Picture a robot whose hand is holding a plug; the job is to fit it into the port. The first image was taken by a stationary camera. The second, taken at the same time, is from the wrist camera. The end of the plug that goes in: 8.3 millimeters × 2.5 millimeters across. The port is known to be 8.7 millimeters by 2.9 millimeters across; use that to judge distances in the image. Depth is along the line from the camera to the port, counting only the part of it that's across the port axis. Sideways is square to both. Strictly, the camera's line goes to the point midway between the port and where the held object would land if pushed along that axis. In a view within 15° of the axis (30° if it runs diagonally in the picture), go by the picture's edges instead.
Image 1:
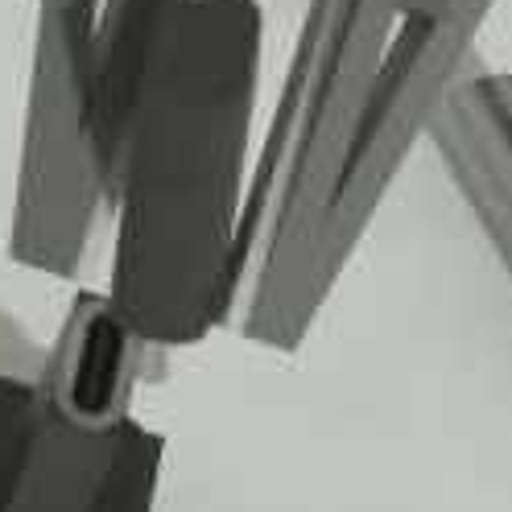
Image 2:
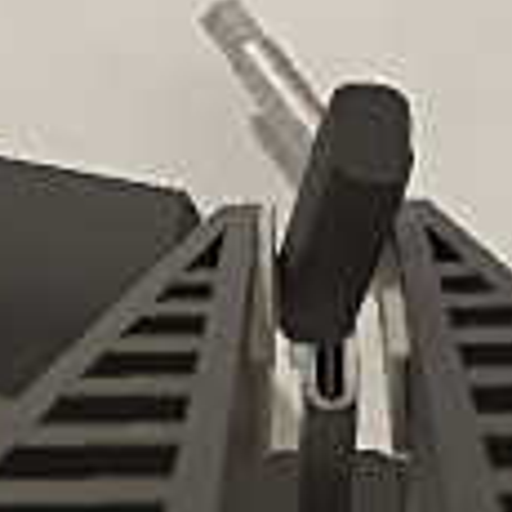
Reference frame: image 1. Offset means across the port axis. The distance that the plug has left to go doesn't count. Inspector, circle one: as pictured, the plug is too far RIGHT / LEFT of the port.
Right
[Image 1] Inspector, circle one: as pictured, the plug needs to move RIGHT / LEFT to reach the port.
Left
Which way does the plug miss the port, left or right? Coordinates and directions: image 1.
right
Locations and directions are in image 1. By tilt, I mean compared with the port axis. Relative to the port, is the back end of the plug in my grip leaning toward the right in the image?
No
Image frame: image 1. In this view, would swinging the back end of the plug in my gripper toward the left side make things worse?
Yes
